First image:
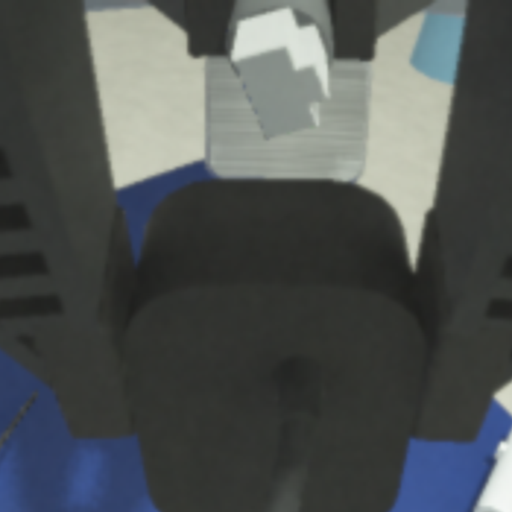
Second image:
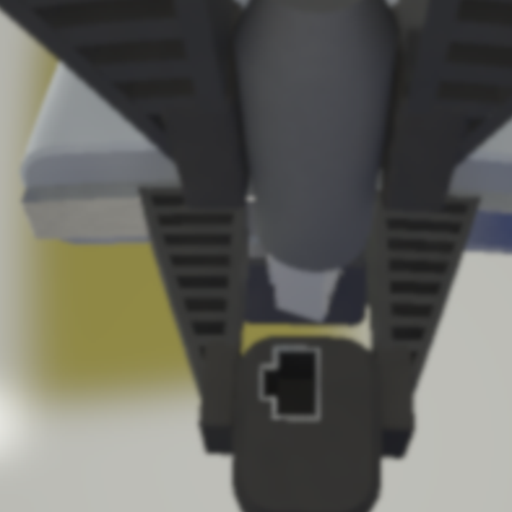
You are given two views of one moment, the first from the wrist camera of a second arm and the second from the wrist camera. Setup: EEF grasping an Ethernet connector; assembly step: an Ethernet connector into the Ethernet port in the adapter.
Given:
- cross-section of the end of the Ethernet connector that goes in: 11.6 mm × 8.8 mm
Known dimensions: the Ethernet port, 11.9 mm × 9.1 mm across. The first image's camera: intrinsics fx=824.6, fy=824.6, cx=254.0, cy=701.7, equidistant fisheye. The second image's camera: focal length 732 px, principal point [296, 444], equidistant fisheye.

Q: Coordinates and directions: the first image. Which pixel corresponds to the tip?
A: [276, 93]
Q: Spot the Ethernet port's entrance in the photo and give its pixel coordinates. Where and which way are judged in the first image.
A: [296, 248]
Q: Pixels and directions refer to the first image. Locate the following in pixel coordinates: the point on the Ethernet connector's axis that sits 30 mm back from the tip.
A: [282, 17]
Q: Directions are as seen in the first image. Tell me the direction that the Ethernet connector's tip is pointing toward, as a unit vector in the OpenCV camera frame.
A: [-0.05, 0.91, -0.41]
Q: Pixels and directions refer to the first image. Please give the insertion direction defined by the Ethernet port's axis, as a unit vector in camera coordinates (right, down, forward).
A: [-0.02, 0.91, -0.41]
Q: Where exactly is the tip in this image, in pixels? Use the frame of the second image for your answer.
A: [313, 280]
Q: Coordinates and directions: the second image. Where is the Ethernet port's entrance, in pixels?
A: [296, 382]
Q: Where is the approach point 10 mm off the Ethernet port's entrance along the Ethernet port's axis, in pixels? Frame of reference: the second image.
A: [297, 361]
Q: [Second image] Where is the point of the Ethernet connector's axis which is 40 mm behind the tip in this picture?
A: [315, 86]
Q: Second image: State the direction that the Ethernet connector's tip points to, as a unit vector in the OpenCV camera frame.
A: [0.02, 0.25, 0.97]
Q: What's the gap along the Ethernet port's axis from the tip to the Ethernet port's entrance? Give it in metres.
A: 0.0240 m
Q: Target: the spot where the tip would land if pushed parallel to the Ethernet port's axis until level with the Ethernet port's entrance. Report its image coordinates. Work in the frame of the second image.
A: [308, 344]
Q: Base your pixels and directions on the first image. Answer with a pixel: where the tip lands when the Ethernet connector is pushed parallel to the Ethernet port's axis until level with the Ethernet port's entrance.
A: [276, 190]
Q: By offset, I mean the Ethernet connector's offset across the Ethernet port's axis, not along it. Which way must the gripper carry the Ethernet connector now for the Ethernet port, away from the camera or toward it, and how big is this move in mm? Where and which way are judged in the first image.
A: Away from the camera, 7.0 mm.
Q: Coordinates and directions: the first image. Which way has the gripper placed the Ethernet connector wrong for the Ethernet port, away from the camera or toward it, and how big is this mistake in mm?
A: Toward the camera, 7.0 mm.
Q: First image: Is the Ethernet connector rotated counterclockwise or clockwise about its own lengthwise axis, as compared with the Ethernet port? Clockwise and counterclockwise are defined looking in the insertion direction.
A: Clockwise
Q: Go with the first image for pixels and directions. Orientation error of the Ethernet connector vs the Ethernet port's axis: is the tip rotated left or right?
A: Left
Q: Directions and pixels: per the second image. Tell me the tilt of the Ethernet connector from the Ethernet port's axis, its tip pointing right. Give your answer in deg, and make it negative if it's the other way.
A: 2
